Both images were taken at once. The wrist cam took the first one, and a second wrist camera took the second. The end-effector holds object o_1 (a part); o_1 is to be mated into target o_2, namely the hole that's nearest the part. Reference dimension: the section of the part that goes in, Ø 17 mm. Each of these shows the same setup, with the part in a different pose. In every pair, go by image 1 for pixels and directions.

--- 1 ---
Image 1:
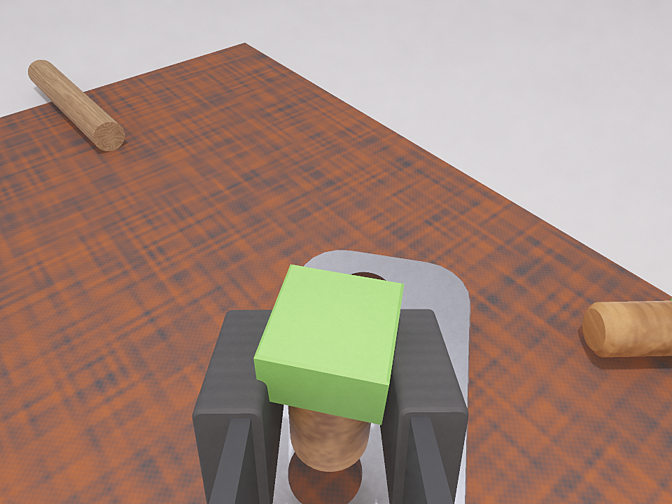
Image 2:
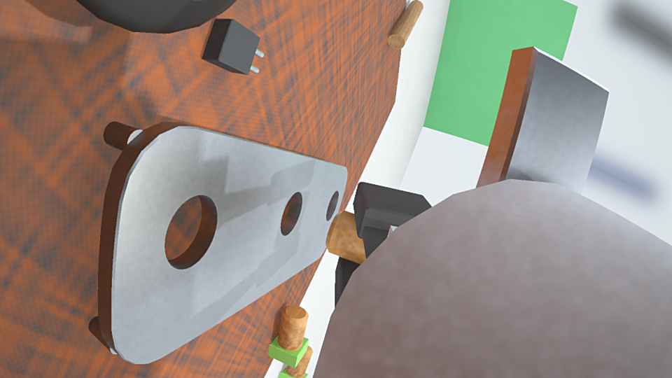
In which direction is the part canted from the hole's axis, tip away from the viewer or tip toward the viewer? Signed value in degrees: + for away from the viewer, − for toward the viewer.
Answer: -2
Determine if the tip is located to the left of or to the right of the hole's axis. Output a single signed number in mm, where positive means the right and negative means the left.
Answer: 1.1
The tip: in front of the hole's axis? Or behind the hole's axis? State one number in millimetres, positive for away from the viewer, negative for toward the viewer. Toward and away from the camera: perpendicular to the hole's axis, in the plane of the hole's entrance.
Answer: 1.2

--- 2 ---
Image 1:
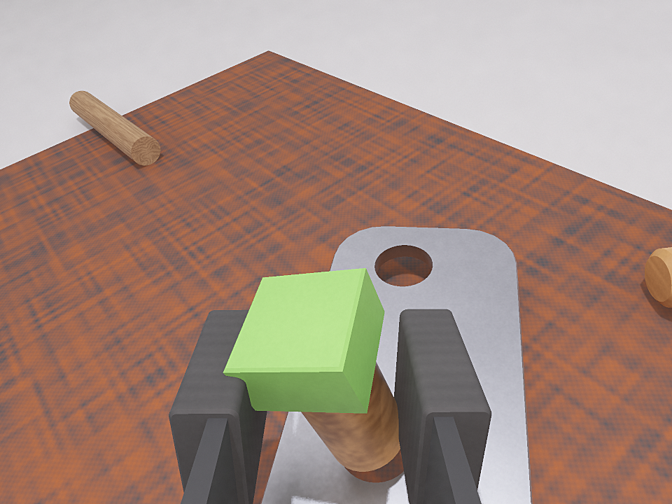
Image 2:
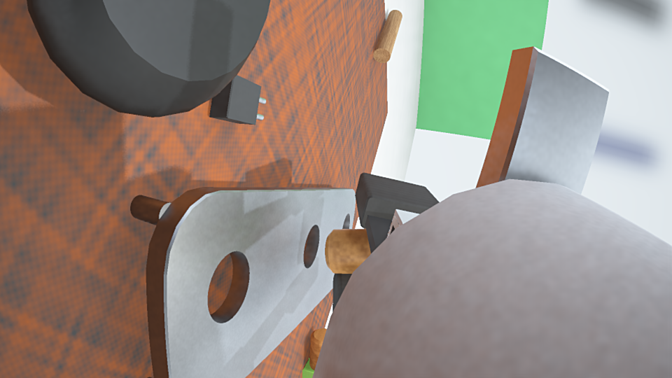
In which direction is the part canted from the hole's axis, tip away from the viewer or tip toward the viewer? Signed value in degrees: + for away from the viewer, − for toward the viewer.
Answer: -4
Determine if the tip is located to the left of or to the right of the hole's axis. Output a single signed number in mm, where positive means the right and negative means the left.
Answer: -1.1
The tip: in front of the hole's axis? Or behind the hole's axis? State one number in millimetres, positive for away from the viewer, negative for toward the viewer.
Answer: -2.2
